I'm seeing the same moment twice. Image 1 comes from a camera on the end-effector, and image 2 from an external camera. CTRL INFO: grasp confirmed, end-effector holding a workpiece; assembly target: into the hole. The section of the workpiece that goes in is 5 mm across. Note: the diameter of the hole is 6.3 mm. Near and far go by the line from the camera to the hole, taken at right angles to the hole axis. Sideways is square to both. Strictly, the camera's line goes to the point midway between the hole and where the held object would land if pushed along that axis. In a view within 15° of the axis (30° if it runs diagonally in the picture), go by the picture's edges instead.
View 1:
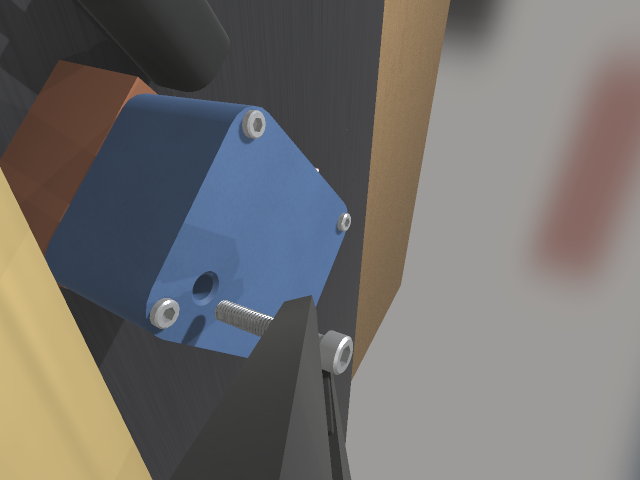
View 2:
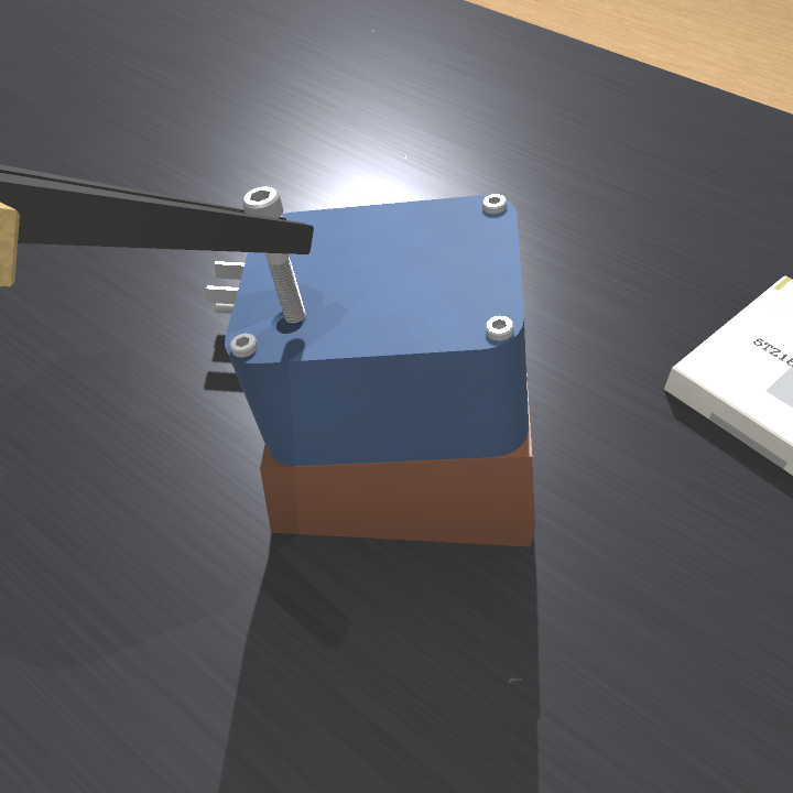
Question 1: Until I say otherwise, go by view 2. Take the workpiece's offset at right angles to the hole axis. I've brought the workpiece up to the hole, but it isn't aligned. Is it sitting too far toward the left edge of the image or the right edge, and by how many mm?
The right edge, 1.9 mm

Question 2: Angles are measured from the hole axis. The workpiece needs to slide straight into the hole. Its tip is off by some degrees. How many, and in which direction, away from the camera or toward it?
2 degrees, toward the camera.

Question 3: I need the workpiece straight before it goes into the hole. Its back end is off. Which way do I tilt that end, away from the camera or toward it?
Toward the camera.

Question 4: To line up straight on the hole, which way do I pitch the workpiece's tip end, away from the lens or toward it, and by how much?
Away from the lens, 2°

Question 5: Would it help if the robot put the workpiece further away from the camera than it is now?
Yes
